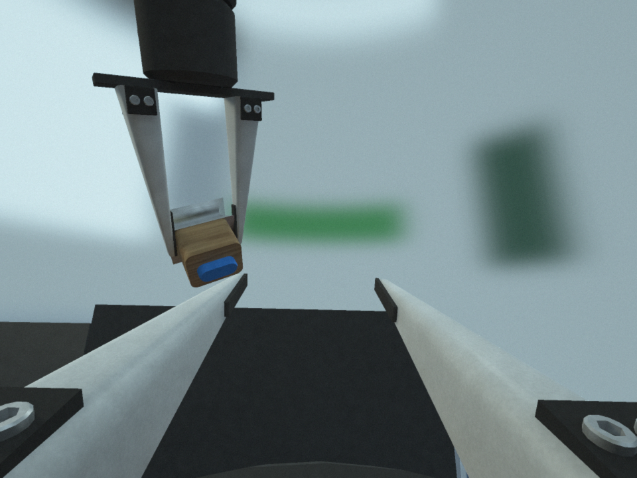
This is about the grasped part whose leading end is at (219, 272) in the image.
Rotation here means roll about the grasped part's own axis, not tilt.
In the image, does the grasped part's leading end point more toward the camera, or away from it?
Toward

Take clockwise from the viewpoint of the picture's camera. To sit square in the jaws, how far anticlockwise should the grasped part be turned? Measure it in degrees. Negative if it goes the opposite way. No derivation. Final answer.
-10

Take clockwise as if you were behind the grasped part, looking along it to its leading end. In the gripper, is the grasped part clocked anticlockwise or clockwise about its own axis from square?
Clockwise
